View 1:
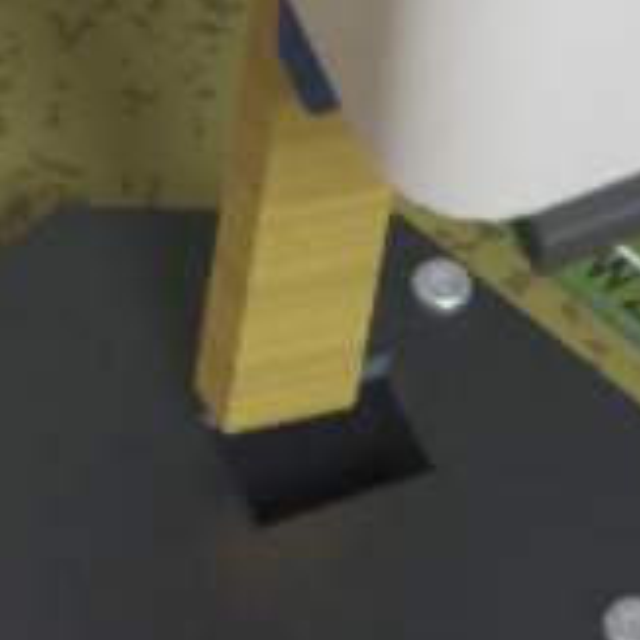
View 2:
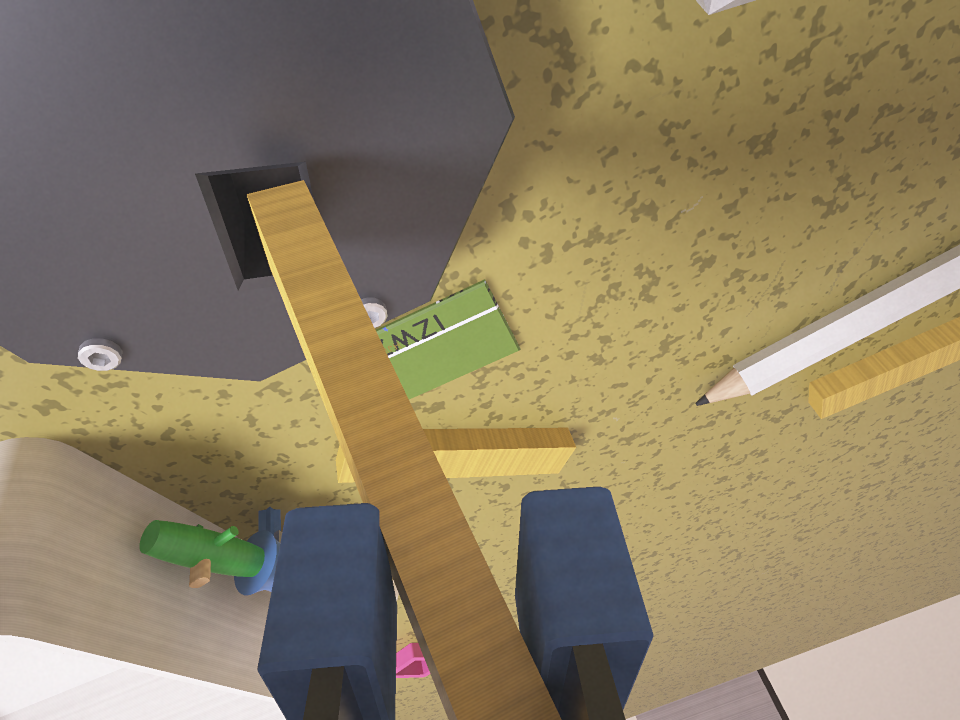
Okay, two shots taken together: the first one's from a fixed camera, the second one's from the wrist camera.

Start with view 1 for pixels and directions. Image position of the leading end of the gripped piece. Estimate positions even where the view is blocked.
[274, 396]

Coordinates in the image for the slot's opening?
[323, 440]

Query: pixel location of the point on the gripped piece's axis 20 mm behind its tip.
[300, 237]

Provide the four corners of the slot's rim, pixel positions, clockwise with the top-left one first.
[213, 422], [383, 366], [433, 459], [261, 519]

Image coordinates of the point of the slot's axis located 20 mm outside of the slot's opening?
[340, 323]

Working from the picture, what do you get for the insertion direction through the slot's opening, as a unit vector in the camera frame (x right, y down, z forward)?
[-0.13, 0.72, 0.68]

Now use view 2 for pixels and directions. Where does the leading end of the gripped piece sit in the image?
[286, 226]

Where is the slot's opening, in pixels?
[269, 231]

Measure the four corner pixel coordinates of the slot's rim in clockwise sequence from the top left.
[207, 180], [298, 170], [321, 273], [243, 284]

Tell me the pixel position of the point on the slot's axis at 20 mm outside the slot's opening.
[272, 320]

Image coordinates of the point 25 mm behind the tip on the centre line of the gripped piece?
[344, 361]

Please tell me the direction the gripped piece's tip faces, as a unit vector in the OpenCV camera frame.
[-0.44, -0.77, 0.47]

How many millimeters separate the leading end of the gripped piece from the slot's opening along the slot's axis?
6 mm

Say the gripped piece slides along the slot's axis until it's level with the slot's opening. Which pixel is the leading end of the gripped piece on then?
[284, 203]

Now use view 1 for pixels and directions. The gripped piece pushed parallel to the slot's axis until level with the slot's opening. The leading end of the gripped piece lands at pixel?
[270, 429]

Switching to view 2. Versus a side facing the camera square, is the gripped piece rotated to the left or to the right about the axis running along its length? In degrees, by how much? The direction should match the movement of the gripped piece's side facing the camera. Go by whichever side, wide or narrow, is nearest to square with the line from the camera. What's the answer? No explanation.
6° right

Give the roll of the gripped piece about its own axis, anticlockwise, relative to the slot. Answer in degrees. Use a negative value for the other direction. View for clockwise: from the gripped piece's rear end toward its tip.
0

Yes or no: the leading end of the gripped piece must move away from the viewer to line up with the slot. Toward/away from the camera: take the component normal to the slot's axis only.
yes

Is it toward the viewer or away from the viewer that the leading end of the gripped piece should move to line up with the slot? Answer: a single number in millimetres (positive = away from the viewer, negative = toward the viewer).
5

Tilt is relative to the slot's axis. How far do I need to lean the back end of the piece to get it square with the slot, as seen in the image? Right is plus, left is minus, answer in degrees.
-14°

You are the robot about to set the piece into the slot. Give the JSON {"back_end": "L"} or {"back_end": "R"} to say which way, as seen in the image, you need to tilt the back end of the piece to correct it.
{"back_end": "L"}

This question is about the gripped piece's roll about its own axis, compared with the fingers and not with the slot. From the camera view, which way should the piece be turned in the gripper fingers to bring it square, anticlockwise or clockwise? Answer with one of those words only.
anticlockwise

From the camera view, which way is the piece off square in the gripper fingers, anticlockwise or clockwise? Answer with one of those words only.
clockwise

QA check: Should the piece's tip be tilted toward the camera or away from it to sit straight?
The tip should be tilted 7° away from the camera.

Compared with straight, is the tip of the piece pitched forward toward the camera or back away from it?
The tip is pitched forward toward the camera.

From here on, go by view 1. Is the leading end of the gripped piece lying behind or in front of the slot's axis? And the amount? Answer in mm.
1 mm behind

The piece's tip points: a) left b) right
a

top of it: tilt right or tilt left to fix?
left
